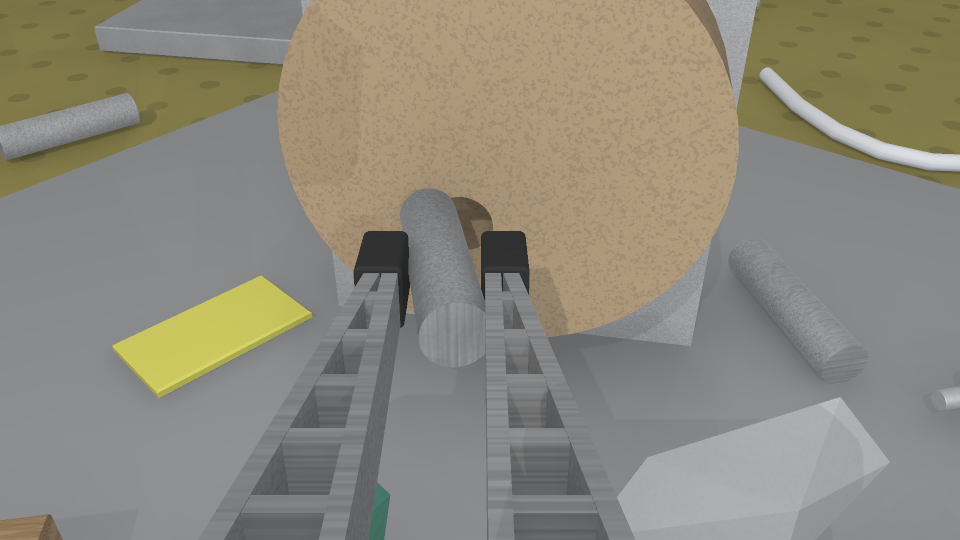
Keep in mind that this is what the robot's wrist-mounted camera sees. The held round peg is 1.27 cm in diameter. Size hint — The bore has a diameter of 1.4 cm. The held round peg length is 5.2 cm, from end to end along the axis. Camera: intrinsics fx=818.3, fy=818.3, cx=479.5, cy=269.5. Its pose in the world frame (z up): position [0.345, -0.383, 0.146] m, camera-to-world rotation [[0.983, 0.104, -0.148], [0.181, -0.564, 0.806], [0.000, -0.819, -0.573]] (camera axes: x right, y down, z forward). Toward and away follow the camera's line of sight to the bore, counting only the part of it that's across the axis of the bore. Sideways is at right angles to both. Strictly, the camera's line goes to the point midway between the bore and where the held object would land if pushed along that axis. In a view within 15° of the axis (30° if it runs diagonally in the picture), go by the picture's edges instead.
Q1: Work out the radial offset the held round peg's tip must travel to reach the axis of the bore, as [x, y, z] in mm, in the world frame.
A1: [7.3, 0.0, -3.1]
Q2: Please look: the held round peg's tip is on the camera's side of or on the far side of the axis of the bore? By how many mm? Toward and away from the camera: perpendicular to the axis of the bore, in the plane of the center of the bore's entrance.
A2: 0.3 mm to the camera's side
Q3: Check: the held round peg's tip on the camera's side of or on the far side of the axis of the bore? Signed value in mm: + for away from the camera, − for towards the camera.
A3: -0.3
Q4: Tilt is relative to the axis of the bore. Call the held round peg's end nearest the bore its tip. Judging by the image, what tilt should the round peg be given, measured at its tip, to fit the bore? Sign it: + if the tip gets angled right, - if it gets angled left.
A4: 15°
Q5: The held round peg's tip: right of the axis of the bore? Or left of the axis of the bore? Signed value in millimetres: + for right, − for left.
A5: -7.9
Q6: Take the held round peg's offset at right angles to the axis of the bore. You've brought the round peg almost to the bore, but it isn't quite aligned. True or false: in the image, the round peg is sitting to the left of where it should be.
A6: True
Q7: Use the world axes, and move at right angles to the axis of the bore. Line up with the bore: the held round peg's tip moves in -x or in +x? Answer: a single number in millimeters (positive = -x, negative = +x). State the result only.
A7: -7.3
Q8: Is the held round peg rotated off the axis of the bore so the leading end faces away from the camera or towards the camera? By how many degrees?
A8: 14° away
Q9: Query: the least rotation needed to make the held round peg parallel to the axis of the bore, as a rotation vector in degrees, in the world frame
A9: [8, 0, -19]
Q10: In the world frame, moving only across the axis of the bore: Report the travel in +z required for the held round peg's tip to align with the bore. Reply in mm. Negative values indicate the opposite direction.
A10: -3.1
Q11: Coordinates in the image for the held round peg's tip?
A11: (428, 214)
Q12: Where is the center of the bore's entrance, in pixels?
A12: (462, 223)
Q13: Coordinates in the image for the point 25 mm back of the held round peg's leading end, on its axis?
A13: (439, 265)
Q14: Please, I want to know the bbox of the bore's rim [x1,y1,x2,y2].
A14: [432, 196, 492, 249]
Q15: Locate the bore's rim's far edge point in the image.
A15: (452, 246)
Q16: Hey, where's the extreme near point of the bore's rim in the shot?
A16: (473, 199)
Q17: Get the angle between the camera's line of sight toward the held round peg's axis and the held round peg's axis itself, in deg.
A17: 24
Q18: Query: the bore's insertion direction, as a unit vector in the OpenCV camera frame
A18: [0.18, -0.56, 0.81]
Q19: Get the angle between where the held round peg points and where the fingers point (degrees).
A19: 9
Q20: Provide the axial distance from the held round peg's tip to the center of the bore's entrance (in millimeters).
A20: 2.5
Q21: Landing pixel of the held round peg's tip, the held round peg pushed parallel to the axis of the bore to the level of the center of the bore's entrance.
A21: (430, 209)
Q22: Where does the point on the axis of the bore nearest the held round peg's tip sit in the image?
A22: (460, 229)
